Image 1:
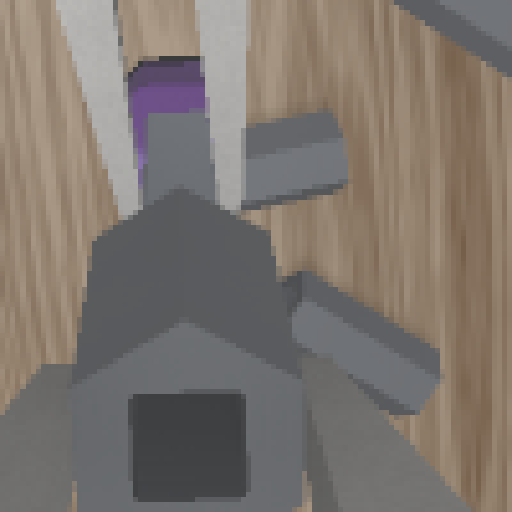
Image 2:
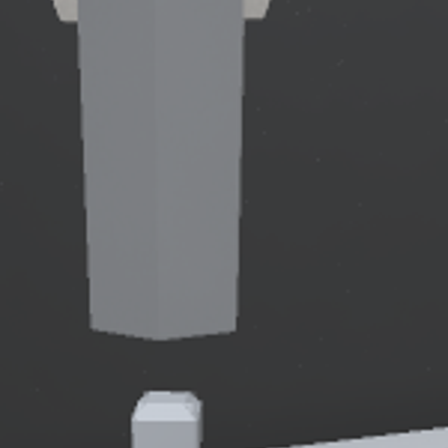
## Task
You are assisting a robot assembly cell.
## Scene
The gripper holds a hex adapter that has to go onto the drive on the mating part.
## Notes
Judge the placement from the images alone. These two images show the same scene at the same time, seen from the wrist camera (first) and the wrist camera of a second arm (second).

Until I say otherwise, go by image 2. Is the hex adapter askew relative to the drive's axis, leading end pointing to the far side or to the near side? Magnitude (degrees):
0°
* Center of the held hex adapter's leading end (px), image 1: [183, 283]
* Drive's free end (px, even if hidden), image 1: [182, 256]
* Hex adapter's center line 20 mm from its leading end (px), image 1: [185, 340]
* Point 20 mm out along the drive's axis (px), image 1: [184, 307]
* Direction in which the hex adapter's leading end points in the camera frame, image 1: [-0.02, -0.36, 0.93]
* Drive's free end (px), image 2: [167, 397]
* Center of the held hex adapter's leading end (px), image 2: [166, 321]
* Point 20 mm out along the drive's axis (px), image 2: [166, 255]
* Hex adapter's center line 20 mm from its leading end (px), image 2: [165, 169]
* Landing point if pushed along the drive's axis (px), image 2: [167, 397]
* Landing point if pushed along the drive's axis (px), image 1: [182, 256]

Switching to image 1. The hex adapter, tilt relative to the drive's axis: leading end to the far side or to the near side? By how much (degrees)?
0°
